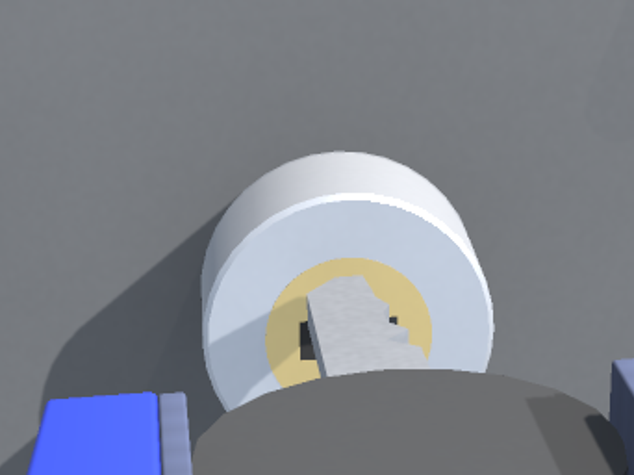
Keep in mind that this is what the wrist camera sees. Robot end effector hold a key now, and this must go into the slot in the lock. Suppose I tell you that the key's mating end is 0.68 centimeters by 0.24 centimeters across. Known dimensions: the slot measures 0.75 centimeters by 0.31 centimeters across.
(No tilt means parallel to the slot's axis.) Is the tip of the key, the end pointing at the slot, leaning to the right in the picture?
No
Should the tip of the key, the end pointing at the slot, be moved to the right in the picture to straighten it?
Yes
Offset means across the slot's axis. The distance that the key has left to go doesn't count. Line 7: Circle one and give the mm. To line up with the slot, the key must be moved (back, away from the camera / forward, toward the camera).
Back, away from the camera, 4.4 mm
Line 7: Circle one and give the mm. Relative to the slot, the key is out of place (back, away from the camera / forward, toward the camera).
Forward, toward the camera, 4.4 mm
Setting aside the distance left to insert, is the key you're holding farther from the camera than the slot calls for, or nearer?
Nearer
